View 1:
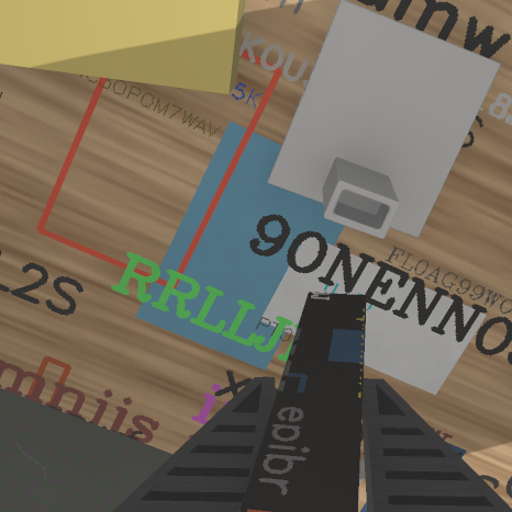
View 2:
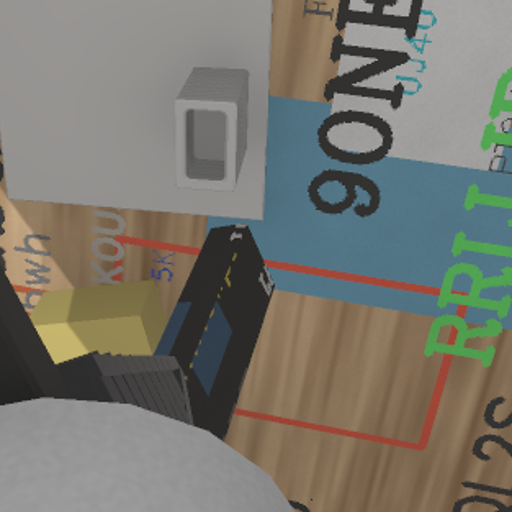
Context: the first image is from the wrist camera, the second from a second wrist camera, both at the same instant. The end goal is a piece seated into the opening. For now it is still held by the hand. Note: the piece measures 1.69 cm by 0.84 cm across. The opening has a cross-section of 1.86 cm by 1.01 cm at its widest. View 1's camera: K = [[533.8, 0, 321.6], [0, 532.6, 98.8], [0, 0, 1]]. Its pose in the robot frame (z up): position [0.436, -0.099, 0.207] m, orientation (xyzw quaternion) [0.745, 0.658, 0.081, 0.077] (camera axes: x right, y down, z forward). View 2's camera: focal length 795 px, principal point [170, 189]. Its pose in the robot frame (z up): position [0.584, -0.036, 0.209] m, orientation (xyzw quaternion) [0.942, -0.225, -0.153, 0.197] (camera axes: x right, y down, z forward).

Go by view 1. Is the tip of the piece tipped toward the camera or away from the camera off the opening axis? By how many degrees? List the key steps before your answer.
Tip at [336, 306]
50 mm back along its center line: [318, 413]
If it were straight, that would be at [348, 456]
The difference has a component of 41.9 px toward the camera
At about 4.18 px/mm, that's 41.9 / 4.18 = 10.0 mm
Its rear end leans asin(10.0 / 50) = 12° that way, so its tip points away from the camera
Answer: 12° away
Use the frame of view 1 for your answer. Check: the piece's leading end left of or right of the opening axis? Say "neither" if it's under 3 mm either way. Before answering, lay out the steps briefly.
Tip at [336, 306], opening at [361, 210]
Gap along the axis ≈ 40.6 mm
Pushed straight in, it lands at [331, 240]
Its miss has a component of 34.0 px left
Scale that way ≈ 2.75 px/mm
Offset = 34.0 / 2.75 = 12.4 mm
Answer: left
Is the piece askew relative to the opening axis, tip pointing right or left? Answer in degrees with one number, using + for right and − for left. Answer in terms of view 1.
5
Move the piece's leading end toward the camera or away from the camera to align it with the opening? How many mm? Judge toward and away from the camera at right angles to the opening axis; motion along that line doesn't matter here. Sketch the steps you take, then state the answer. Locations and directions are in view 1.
View 1: tip at [336, 306], opening at [361, 210]
View 2: tip at [243, 256], opening at [204, 147]
Let g be the gap along the axis, d the offset away from view 1's camera, and s the offset to the right in view 1
s ≈ -12.4 mm
In view 1 it looks 25.3 mm out along the axis: 0.43 g + 0.9 d + 0.07 s = 25.3
In view 2 it looks 17.5 mm out along the axis: 0.42 g - 0.69 d - 0.58 s = 17.5
Solving: g = 40.5 mm, d = 9.7 mm
Answer: 9.7 mm toward
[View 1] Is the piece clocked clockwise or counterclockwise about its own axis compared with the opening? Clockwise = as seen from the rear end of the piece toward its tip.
counterclockwise
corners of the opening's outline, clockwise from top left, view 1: [343, 189], [391, 207], [380, 231], [332, 214]
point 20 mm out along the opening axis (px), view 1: [367, 237]
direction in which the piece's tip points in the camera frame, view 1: [0.10, -0.04, 0.99]
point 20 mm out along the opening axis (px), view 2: [190, 181]
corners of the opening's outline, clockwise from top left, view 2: [184, 110], [225, 113], [224, 182], [185, 179]
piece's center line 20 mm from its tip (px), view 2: [216, 325]
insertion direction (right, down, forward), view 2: [0.20, -0.44, 0.88]
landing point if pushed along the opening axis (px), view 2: [262, 172]
